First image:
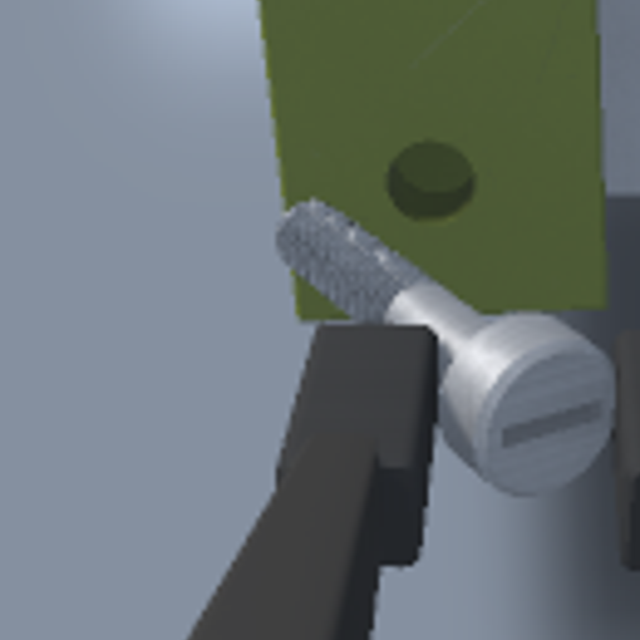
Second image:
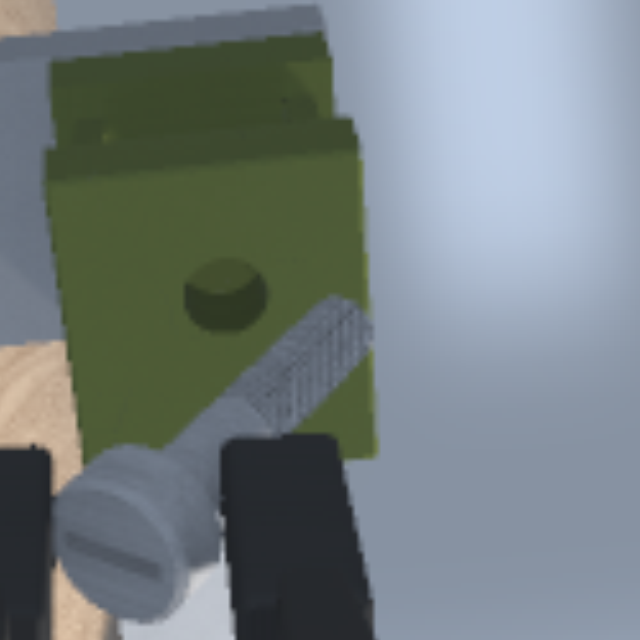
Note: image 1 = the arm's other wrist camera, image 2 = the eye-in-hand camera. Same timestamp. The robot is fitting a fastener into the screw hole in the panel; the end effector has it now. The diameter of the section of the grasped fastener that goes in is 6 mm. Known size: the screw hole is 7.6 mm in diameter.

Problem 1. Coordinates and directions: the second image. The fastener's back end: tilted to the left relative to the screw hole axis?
Yes
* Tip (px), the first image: x=307, y=233
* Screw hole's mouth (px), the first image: x=431, y=183
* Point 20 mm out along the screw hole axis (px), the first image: x=414, y=280
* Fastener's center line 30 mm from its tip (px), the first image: x=506, y=386
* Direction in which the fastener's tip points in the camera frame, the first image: [-0.59, -0.39, 0.71]
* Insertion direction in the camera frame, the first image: [-0.05, -0.45, 0.89]
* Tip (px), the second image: x=343, y=327
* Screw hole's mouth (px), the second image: x=225, y=296
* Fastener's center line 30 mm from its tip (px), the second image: x=156, y=512
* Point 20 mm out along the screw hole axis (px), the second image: x=242, y=420
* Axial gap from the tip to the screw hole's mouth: 8.6 mm
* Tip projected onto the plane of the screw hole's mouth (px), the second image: x=331, y=279
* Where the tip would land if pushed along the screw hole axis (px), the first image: x=320, y=194
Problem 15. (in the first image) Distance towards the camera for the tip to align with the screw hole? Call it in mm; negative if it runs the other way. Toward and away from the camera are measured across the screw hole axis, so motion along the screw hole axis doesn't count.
3.5
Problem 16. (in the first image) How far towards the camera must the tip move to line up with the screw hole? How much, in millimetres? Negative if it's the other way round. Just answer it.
3.5
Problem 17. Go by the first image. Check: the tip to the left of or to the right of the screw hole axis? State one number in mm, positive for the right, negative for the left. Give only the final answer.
-8.7
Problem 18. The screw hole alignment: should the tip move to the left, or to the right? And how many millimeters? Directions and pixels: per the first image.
Right, 8.7 mm
